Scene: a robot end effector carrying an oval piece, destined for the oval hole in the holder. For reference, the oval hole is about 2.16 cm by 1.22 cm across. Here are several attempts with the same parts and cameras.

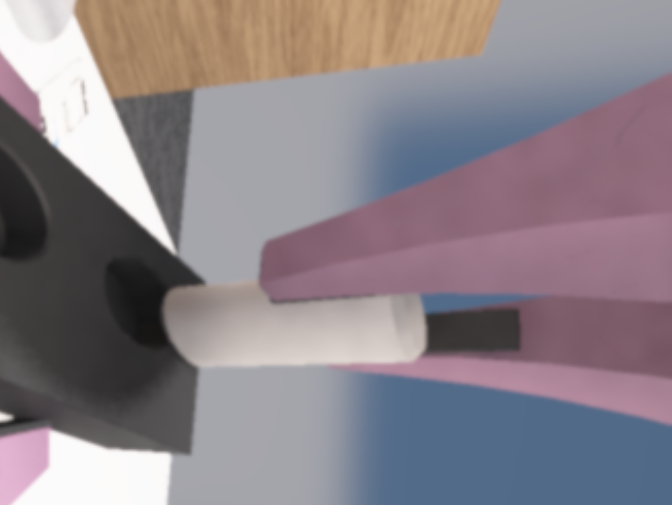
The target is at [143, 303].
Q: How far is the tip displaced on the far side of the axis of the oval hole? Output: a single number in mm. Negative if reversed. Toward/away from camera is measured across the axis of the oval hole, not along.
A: 12.8
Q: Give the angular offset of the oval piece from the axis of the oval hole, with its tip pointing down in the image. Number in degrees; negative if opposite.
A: 0
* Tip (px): [185, 328]

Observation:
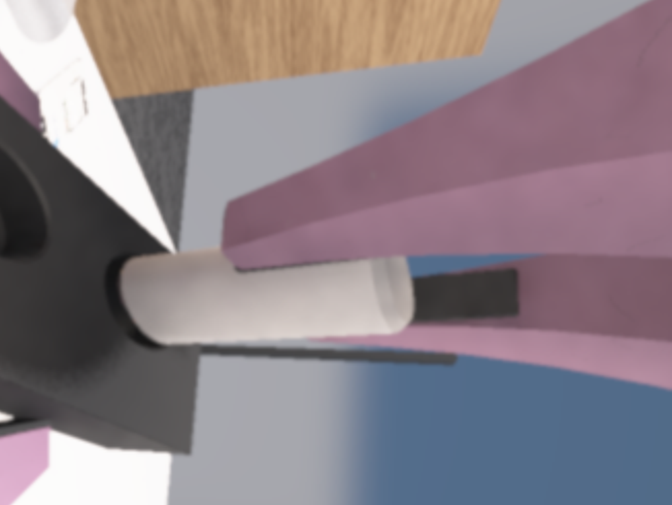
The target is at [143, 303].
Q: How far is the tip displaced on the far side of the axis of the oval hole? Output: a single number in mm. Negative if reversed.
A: 0.0
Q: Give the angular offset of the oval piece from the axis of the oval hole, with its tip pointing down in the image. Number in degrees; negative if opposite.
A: 0
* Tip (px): [148, 302]

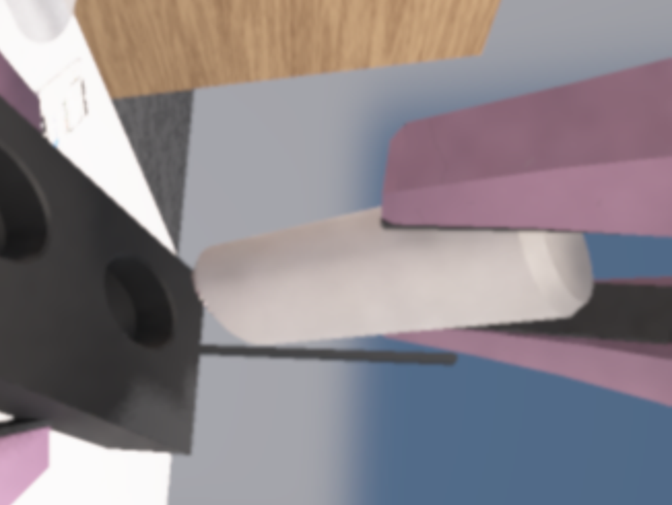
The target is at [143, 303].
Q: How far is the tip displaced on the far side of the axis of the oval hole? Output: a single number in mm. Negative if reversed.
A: -6.7
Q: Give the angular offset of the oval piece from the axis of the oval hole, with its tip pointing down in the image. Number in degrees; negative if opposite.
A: 4
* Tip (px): [236, 297]

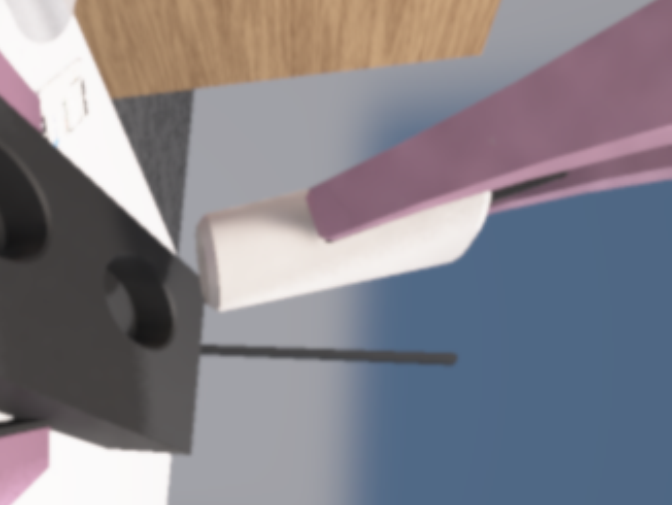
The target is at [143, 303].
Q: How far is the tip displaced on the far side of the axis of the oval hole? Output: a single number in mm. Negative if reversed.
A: -0.7
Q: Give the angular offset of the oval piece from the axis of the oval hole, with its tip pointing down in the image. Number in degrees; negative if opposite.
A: 7
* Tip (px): [202, 267]

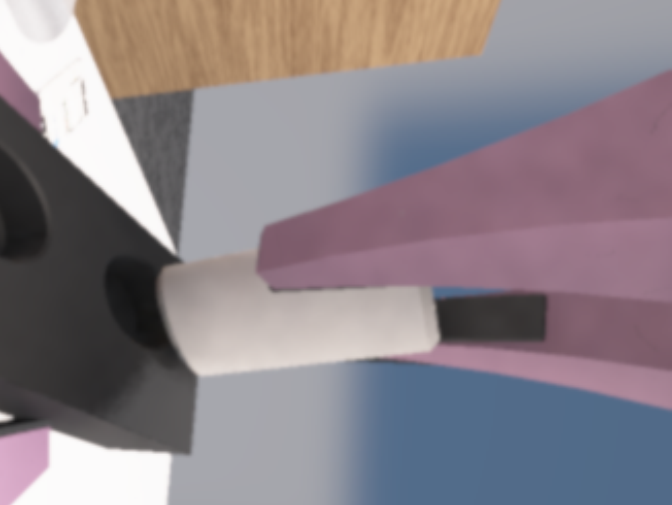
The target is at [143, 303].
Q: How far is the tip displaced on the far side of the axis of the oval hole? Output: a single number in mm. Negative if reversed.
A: 4.2
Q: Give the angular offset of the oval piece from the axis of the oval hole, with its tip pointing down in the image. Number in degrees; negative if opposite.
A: 5
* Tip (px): [178, 324]

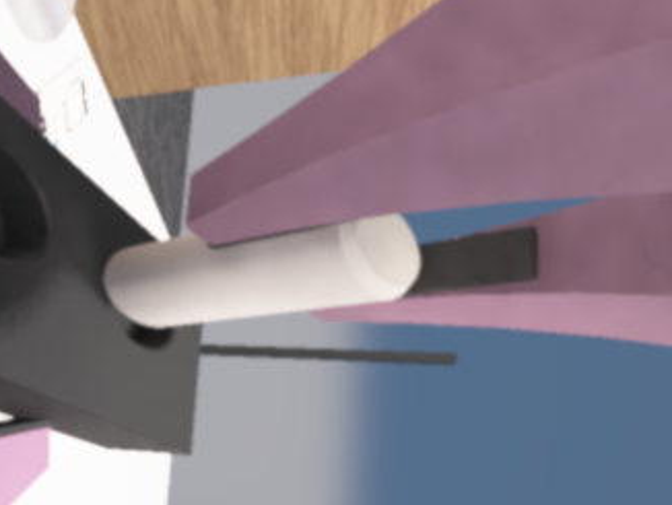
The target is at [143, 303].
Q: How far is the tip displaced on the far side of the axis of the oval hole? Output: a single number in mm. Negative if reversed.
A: -2.3
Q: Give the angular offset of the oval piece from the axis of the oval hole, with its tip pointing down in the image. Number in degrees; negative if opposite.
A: 3
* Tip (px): [144, 288]

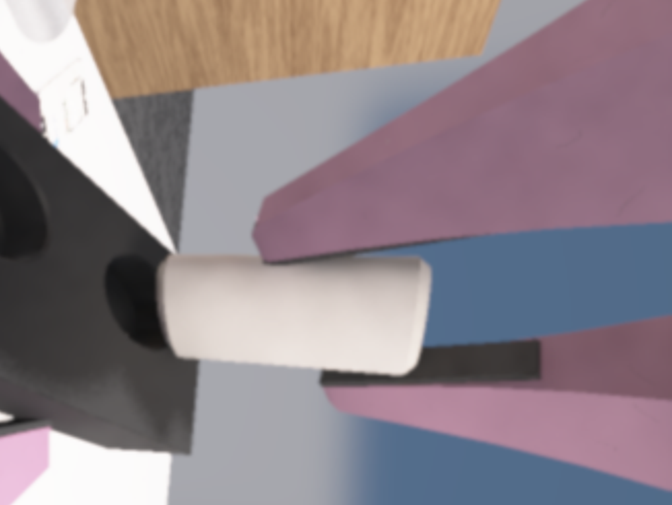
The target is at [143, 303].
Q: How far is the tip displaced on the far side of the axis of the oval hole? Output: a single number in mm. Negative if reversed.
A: 3.7
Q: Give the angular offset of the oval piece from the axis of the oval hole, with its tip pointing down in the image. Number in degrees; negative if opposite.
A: -7
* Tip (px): [169, 307]

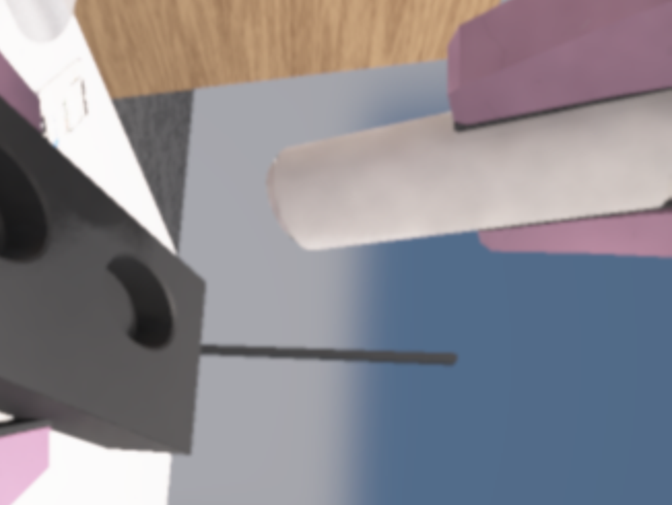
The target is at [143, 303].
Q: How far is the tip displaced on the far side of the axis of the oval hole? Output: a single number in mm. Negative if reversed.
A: -5.5
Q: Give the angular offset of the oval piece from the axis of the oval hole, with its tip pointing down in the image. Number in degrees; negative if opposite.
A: 0
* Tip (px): [291, 202]
